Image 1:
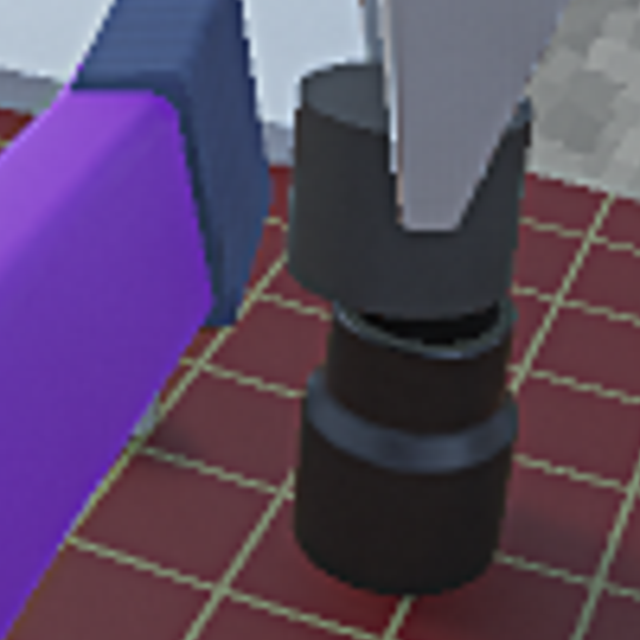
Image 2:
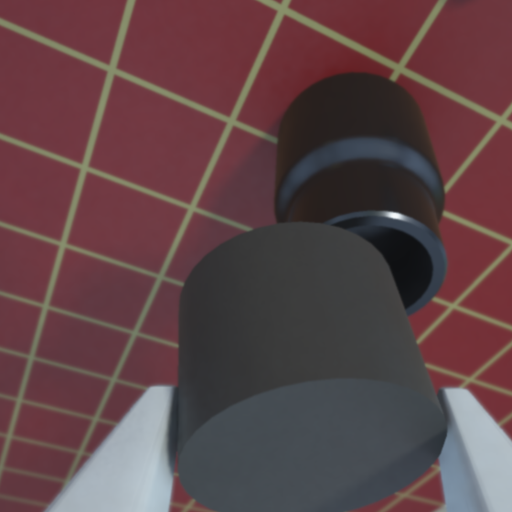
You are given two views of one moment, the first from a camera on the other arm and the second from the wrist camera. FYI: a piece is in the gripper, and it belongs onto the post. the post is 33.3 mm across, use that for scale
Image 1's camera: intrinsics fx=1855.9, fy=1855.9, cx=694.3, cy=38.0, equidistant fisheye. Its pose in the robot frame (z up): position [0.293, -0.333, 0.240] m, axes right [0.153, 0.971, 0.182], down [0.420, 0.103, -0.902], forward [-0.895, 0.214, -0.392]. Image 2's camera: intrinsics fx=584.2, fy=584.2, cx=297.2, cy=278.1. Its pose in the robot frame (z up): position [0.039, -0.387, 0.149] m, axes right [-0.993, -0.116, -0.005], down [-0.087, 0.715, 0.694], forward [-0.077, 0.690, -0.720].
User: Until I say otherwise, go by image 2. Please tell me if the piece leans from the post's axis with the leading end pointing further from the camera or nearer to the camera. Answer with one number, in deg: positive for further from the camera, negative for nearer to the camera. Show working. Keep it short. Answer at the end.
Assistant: If it were straight, the piece would be seen about 47° from end-on
It's seen about 47° from end-on
Its tail end leans 47 - 47 = 0°
Answer: 0
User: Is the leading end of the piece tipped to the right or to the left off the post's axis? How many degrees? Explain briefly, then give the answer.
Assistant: Leading end at (287, 305)
30 mm back along its center line: (314, 459)
If it were straight, that would be at (284, 461)
The difference has a component of 30.5 px to the right
At about 7.11 px/mm, that's 30.5 / 7.11 = 4.3 mm
Its tail end leans asin(4.3 / 30) = 8° that way, so its leading end points to the left
Answer: 8° left
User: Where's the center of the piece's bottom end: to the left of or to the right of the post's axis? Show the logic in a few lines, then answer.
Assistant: Leading end at (287, 305), post at (366, 276)
Gap along the axis ≈ 16.5 mm
Pushed straight on, it lands at (289, 244)
Its miss has a component of 75.8 px to the left
Scale that way ≈ 4.94 px/mm
Offset = 75.8 / 4.94 = 15.3 mm
Answer: left
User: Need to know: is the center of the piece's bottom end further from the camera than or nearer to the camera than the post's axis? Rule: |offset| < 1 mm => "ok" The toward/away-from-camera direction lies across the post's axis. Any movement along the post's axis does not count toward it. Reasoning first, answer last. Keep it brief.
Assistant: Image 2: leading end at (287, 305), post at (366, 276)
Image 1: leading end at (398, 270), post at (425, 301)
Let g be the gap along the axis, d the offset away from image 2's camera, and s the offset to the right in image 2
s ≈ -15.3 mm
In image 2 it looks 3.5 mm out along the axis: 0.7 g + 0.71 d + 0.06 s = 3.5
In image 1 it looks -5.0 mm across the axis (right is positive): 0.96 d - 0.29 s = -5.0
Solving: g = 16.3 mm, d = -9.8 mm
Answer: nearer
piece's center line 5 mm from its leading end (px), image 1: (401, 242)
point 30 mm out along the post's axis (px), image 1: (445, 153)
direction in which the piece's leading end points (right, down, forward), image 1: [-0.14, 0.95, 0.26]
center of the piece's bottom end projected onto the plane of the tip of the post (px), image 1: (388, 352)
